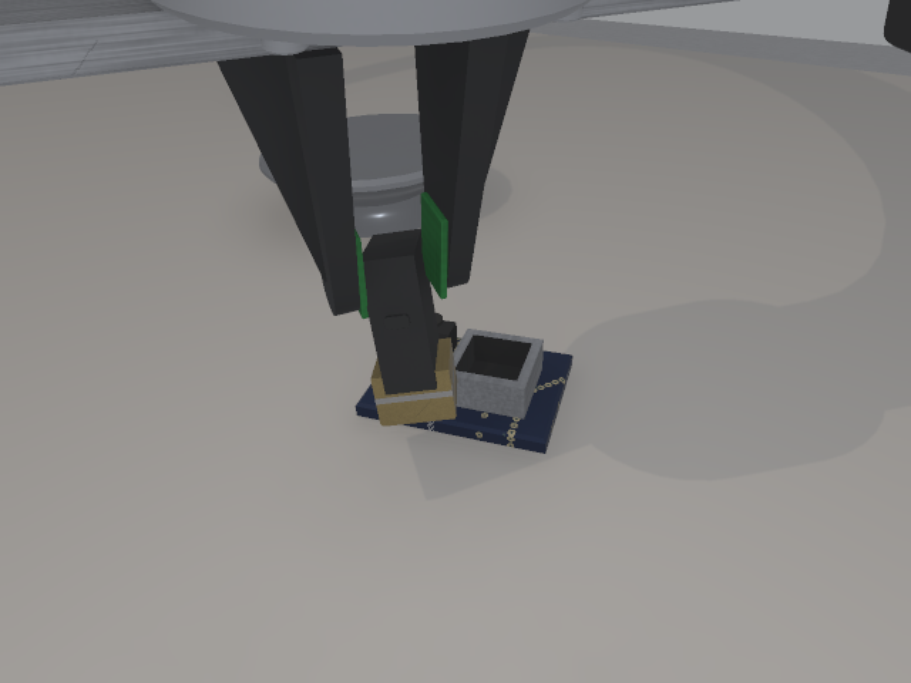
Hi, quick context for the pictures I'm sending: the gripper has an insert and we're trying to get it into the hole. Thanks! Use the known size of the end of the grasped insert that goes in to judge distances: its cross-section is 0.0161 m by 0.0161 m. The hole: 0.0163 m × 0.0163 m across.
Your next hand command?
Swing the insert's top 5 deg to the right and 11 deg toward the viewer, pivoting on its leading end. Twist it 19 deg clockwise, as seen from its top. Shift the insert 18.0 mm to the right and 22.9 mm away from the viewer. Then push it straight in.

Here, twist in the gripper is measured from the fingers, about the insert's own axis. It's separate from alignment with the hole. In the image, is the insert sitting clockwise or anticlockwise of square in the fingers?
clockwise

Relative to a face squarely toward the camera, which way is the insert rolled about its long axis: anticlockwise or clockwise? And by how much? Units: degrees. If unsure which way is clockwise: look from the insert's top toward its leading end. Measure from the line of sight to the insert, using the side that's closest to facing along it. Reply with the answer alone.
9 deg clockwise

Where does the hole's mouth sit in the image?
(494, 356)

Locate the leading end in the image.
(421, 404)

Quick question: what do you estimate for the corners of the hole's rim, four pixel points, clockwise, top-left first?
(473, 334), (532, 343), (517, 381), (454, 370)

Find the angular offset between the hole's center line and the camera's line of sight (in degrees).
53

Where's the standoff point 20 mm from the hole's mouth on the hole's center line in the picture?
(492, 289)

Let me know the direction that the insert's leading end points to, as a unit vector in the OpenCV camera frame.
[0.14, 0.90, 0.40]

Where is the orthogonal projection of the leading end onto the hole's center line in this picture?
(493, 340)

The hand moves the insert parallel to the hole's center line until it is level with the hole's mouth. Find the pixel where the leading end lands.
(423, 421)

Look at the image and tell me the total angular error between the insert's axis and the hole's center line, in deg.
12
